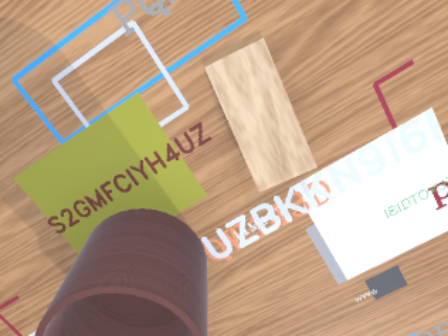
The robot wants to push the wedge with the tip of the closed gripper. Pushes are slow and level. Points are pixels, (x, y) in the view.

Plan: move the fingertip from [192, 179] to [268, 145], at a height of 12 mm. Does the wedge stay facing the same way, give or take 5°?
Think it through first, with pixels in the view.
In the view, it goes mostly right.
The center of mass is at [266, 130].
The push's line passes below the center of mass.
Pushing right, below the center of mass, turns it counterclockwise.
Answer: No
